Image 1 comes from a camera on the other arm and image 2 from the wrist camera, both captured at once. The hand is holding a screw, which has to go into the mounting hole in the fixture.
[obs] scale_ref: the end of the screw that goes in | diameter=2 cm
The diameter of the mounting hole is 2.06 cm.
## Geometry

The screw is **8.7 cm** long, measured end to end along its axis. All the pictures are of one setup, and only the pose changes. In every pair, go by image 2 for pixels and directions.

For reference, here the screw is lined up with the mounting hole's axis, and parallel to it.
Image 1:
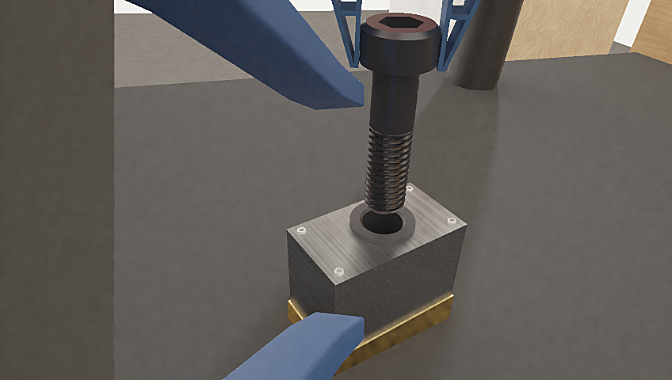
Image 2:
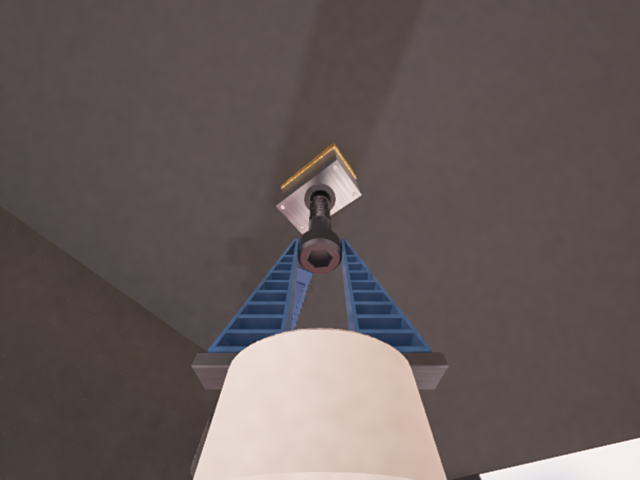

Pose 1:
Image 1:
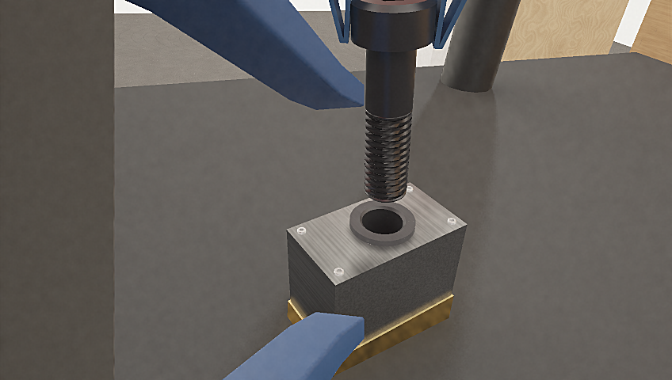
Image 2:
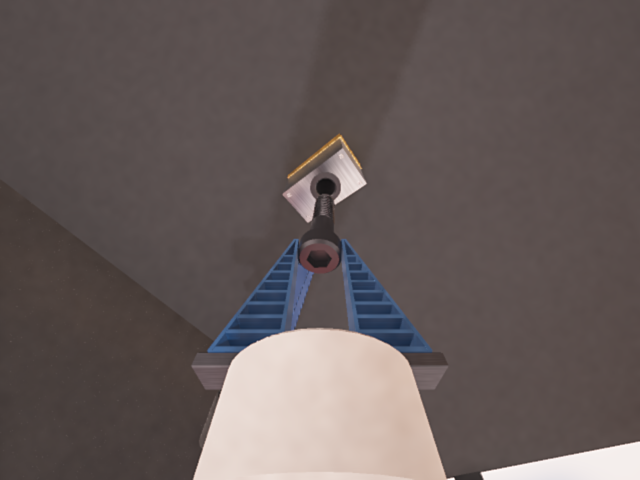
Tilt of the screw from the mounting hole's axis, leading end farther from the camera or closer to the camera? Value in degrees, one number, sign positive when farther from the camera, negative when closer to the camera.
-0.8
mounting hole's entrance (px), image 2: (325, 188)
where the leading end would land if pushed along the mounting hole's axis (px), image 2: (325, 194)
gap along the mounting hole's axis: 22 mm

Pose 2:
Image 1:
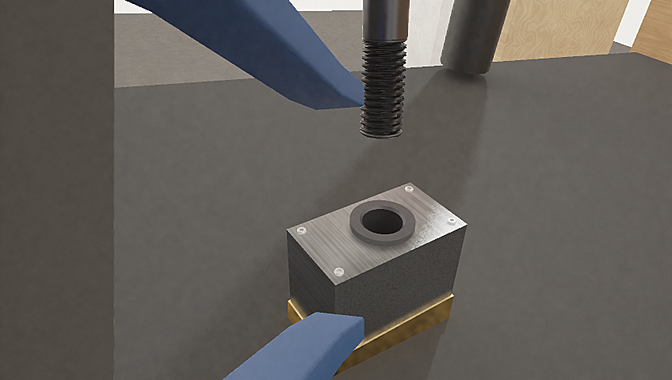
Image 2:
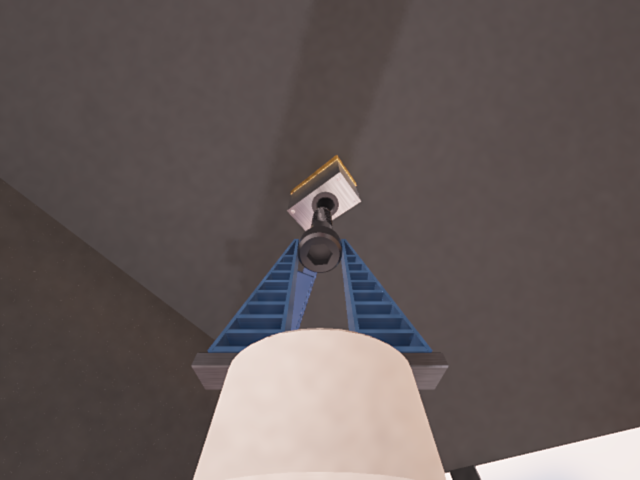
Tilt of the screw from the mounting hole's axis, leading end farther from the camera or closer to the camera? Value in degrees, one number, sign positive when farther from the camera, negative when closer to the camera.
10.7
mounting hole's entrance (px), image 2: (325, 205)
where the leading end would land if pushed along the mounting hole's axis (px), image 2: (322, 198)
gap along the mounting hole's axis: 44 mm
